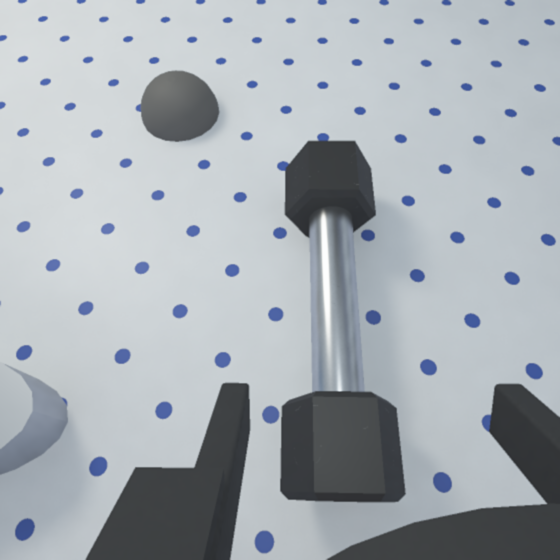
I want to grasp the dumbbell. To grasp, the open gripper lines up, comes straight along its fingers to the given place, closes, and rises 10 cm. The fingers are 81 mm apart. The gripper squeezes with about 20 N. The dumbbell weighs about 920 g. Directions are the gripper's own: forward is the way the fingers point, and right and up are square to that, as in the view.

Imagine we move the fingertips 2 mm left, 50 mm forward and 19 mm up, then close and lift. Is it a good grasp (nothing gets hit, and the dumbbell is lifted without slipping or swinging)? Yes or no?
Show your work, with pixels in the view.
Open fingertips: (254, 309) and (437, 309)
Their height above the table: 45 mm
Way in: clear.
Between the pads: nothing. They close 6 mm short of it.
Answer: No
